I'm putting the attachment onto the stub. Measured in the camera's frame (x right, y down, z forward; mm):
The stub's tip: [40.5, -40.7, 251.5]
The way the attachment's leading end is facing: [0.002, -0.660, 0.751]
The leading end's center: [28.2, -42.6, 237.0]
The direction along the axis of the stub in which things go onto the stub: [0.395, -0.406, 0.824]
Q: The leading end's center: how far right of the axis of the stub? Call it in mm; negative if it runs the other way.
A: -6.5
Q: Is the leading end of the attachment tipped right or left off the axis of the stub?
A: left
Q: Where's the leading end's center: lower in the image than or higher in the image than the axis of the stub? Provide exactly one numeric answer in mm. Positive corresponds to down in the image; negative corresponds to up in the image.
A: -8.1
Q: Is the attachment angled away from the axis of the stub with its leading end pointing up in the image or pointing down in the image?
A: up
